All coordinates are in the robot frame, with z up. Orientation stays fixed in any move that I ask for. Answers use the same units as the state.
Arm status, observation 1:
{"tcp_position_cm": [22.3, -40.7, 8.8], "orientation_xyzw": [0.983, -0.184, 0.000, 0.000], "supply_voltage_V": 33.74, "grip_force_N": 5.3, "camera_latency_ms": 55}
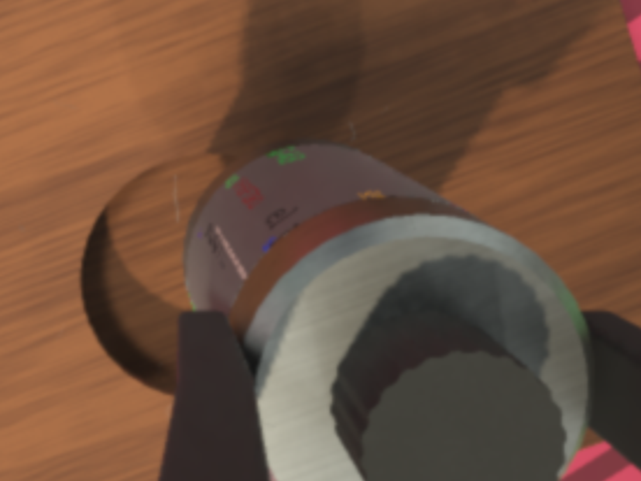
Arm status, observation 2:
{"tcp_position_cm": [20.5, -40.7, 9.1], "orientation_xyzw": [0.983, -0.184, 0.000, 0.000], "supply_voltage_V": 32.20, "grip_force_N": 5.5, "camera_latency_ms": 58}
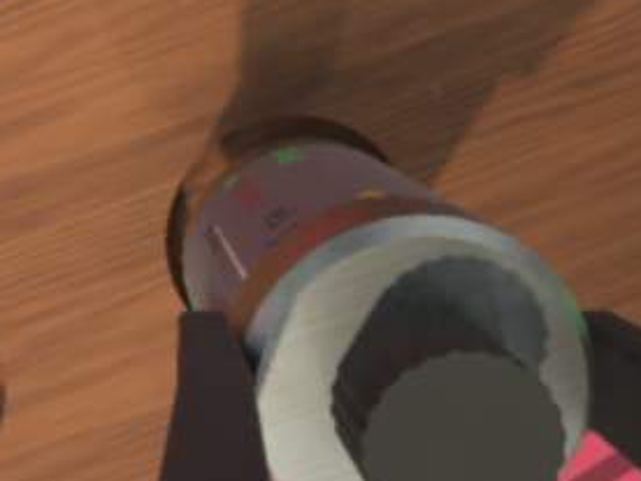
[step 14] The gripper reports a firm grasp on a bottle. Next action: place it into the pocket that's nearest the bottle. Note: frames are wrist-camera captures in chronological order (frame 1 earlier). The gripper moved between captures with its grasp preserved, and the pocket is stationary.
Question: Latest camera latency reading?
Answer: 58 ms

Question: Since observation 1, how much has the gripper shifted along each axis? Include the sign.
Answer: [-1.8, 0.0, 0.3]

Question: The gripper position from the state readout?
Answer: [20.5, -40.7, 9.1]

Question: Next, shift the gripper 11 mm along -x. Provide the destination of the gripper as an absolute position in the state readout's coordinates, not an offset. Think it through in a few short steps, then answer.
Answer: Now at [20.5, -40.7, 9.1]
Move by [-1.1, 0.0, 0.0]
x: 20.5 - 1.1 = 19.4
y: -40.7 + 0.0 = -40.7
z: 9.1 + 0.0 = 9.1
=> [19.4, -40.7, 9.1]
